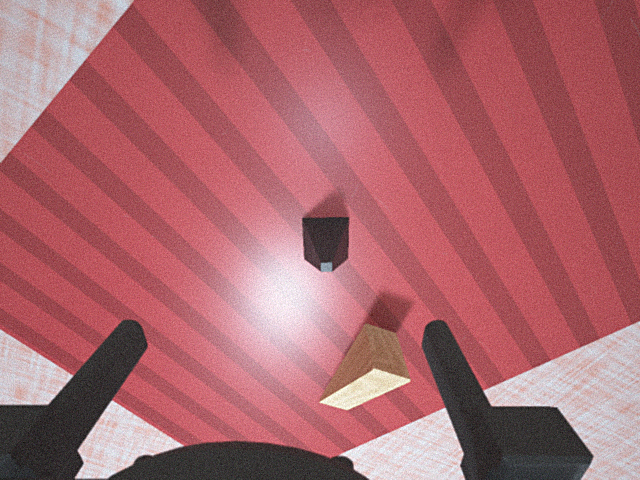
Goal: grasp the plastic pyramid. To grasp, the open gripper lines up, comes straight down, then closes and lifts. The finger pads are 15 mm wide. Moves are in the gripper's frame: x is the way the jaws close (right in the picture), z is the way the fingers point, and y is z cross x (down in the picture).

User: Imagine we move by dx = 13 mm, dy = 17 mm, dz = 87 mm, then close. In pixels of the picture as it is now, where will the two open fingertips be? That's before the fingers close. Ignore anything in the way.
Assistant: [243, 258] and [398, 258]

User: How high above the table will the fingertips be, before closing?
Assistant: 25 mm

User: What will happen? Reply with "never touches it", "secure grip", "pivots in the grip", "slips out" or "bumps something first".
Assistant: secure grip
